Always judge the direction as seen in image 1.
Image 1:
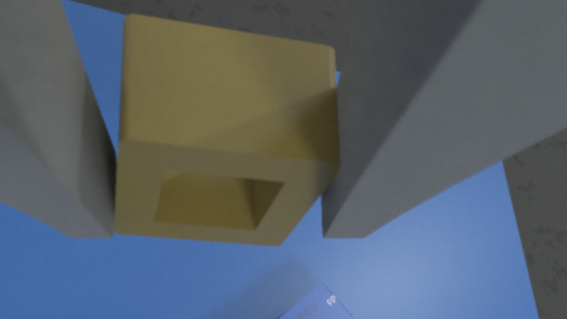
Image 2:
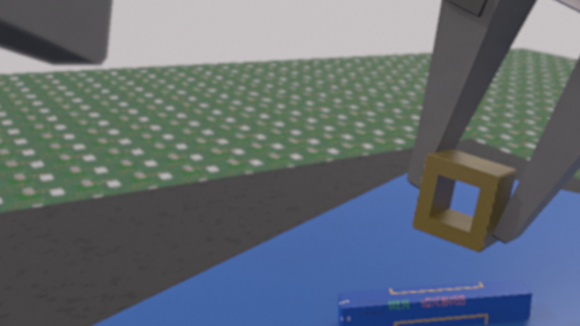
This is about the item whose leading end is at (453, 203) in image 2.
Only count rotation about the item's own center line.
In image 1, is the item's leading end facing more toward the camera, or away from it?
Away
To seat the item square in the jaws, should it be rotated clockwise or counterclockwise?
Counterclockwise
